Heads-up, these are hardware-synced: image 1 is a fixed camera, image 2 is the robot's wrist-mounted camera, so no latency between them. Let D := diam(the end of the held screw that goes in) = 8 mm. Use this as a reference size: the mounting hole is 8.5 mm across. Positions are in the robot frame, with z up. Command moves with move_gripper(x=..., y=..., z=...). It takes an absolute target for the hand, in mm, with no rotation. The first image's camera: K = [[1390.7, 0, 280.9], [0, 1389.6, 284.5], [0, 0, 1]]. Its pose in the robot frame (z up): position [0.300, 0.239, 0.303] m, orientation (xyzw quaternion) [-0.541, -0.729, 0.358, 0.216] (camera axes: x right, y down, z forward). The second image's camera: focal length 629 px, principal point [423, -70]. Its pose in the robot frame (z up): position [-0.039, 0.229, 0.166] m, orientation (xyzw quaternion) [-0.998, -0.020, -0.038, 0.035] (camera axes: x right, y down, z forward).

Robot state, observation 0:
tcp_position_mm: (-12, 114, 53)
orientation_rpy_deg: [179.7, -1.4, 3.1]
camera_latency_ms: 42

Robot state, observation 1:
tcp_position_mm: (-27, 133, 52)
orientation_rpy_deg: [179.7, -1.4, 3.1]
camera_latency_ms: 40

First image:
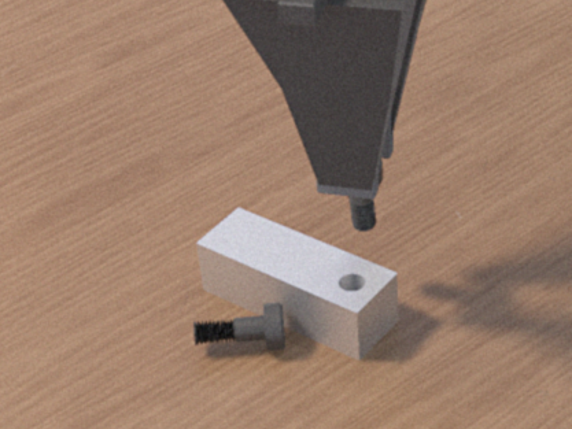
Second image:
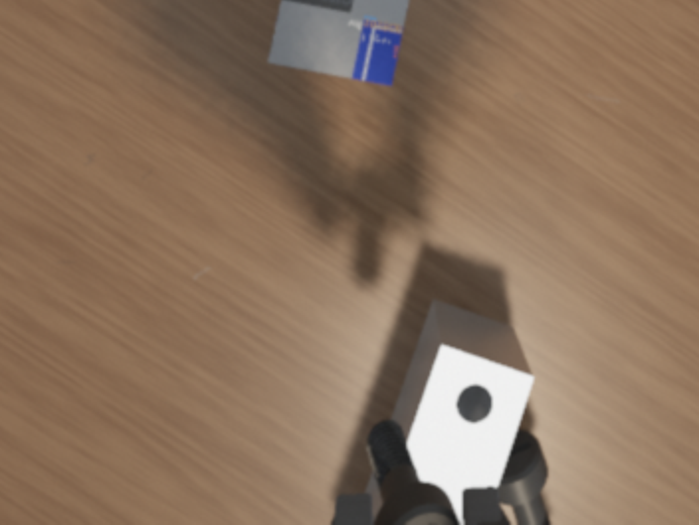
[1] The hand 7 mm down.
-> move_gripper(x=-27, y=133, z=45)
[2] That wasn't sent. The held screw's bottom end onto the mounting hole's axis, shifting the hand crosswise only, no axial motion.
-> move_gripper(x=-7, y=135, z=52)
